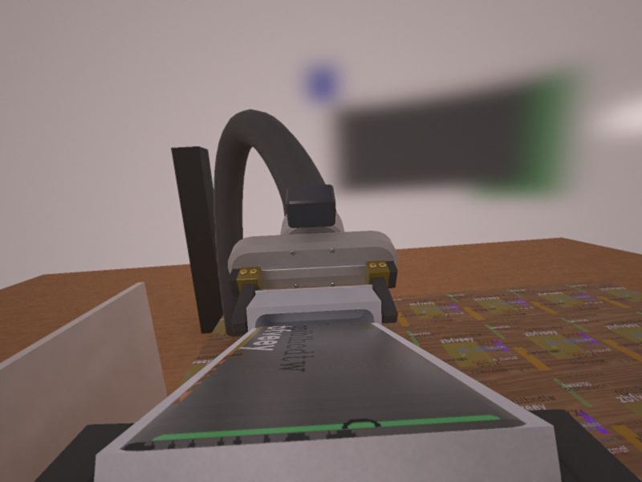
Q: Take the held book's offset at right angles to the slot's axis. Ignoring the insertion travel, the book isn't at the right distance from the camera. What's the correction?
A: Bring it closer to the camera.
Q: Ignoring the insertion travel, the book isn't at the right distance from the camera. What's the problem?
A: It's too far from the camera.
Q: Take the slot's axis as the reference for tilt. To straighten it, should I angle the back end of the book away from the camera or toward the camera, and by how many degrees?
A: Away from the camera, 15 degrees
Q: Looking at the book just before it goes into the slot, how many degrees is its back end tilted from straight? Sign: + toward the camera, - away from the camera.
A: +15°
